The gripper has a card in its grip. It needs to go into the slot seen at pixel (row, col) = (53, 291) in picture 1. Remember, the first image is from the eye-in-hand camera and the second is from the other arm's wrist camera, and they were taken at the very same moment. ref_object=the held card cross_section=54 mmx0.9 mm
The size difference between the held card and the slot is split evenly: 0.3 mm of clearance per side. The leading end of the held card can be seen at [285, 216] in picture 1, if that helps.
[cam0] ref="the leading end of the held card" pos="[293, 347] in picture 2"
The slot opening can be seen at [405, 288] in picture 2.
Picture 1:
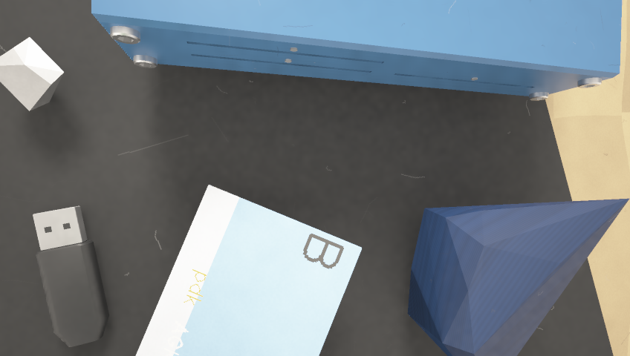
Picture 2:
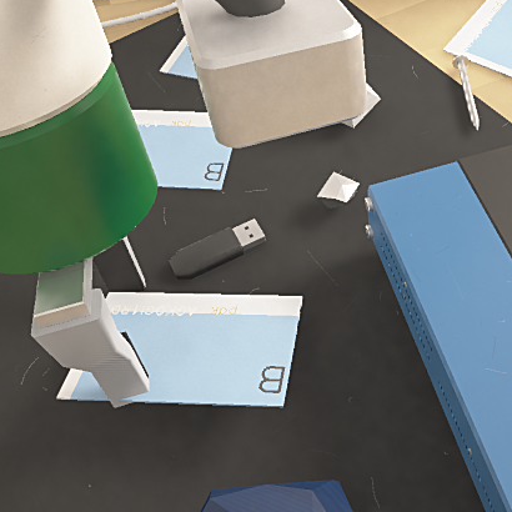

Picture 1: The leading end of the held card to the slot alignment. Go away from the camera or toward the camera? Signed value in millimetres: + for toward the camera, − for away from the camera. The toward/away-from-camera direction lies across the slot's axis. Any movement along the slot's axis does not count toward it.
17.1

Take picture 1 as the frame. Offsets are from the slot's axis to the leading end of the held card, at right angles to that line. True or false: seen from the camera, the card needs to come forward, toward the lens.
True

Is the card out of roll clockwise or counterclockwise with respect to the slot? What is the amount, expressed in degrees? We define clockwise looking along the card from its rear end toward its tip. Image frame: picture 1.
14° counterclockwise

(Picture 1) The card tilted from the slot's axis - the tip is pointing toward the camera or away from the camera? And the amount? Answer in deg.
1° away

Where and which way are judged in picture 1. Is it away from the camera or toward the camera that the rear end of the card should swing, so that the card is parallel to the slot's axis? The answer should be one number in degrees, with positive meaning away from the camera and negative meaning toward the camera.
1

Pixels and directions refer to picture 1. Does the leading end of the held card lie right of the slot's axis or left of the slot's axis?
Left
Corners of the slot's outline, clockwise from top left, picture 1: [190, 41], [381, 61], [379, 63], [191, 43]
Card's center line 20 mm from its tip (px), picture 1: [261, 273]
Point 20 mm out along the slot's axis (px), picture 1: [290, 125]
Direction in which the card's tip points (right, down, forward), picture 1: [0.38, -0.92, 0.04]
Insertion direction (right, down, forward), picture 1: [0.02, -1.00, -0.01]
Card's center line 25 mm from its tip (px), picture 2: [231, 345]
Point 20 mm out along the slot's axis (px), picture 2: [356, 303]
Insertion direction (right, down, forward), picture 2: [0.95, -0.27, 0.16]
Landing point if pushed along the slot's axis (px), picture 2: [405, 312]
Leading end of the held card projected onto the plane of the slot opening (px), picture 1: [287, 71]

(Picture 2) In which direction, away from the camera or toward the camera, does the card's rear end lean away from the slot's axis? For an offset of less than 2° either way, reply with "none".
Away
